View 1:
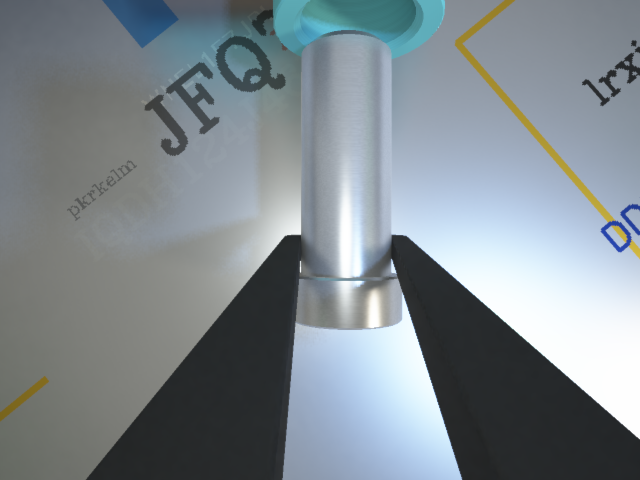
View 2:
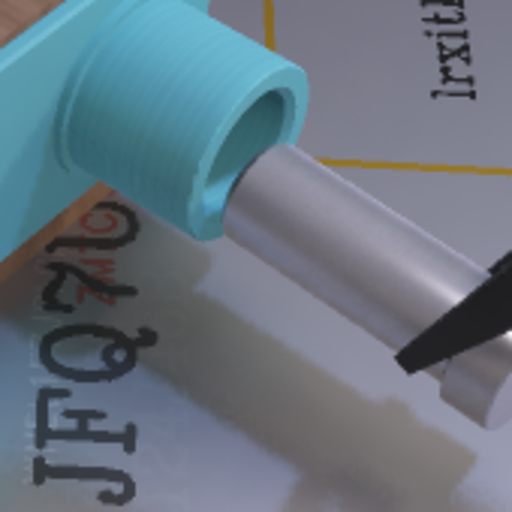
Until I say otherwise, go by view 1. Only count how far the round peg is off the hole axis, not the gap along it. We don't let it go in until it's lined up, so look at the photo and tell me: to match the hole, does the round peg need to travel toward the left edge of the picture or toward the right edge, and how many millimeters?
Toward the right edge, 3.0 mm
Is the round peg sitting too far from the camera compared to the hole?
Yes
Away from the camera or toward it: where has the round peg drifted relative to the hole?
Away from it
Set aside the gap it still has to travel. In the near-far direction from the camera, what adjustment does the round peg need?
Move it nearer the camera.
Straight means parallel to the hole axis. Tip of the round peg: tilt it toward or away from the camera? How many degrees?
Away, 2°
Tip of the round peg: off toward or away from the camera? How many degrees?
Toward, 2°
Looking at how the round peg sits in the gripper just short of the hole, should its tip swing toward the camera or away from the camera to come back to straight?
Its tip should swing 2° away from the camera.
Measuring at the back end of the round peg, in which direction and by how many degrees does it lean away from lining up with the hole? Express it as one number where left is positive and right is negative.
+2°
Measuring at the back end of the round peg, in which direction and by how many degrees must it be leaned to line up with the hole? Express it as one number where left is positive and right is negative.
-2°
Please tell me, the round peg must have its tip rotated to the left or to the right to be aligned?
To the left.
